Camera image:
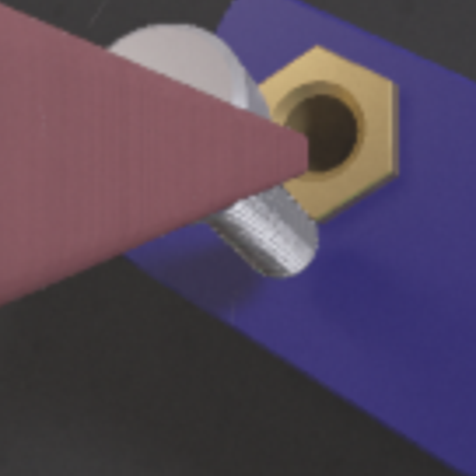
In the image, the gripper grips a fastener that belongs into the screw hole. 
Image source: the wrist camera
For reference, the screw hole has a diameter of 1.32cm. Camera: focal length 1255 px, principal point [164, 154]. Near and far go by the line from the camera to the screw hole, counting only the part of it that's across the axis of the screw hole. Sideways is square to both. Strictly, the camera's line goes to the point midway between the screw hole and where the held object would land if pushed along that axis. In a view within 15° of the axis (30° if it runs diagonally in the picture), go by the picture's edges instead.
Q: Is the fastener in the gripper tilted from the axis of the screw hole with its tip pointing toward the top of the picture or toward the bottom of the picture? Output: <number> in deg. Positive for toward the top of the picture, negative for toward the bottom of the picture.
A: -11

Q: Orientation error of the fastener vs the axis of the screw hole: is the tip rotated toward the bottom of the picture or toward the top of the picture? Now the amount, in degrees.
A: down, 11 deg

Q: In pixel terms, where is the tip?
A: [282, 242]

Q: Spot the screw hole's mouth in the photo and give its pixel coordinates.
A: [315, 131]

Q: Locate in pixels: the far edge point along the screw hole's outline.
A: [281, 117]

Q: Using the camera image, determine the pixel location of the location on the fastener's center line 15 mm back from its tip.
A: [252, 211]

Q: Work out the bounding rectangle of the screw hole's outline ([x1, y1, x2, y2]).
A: [277, 92, 353, 171]

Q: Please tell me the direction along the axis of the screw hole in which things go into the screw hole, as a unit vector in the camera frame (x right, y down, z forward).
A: [0.45, 0.18, 0.87]

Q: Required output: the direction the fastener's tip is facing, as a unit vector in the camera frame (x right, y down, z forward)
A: [0.36, 0.36, 0.86]

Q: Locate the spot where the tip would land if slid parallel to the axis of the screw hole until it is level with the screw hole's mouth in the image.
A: [298, 248]

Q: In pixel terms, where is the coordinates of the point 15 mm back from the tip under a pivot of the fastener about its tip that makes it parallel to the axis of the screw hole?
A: [243, 229]
